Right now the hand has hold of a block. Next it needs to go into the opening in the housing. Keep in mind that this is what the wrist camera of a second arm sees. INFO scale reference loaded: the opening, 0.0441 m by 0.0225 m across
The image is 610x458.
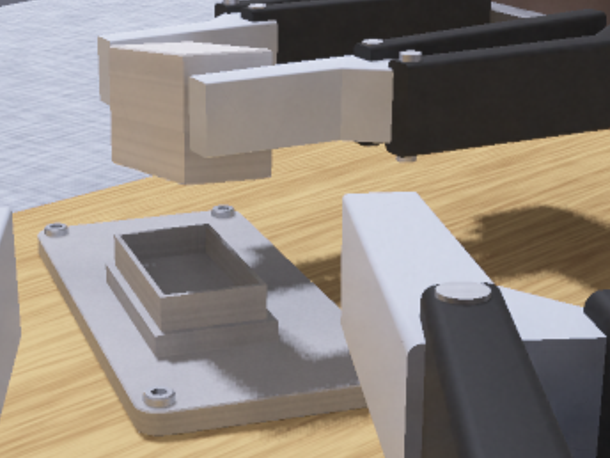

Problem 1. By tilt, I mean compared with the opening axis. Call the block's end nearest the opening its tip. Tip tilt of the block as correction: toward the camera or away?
As correction, the tip should be tilted 8° away from the camera.

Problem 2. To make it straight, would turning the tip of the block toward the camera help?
No

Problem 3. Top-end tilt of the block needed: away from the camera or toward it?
The top end needs tilting 8° toward the camera.

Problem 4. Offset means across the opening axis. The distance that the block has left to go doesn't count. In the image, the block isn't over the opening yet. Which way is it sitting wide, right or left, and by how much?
Right, 1 mm

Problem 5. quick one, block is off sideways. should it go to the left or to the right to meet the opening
to the left

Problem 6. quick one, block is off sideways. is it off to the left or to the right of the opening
to the right

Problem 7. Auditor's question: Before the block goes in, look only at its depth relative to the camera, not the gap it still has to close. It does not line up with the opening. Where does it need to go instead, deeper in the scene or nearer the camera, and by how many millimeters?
Nearer the camera, 5 mm

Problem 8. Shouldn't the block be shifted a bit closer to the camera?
Yes

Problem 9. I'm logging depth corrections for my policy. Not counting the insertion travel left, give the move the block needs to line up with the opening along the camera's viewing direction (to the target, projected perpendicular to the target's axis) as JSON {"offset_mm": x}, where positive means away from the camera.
{"offset_mm": -5}
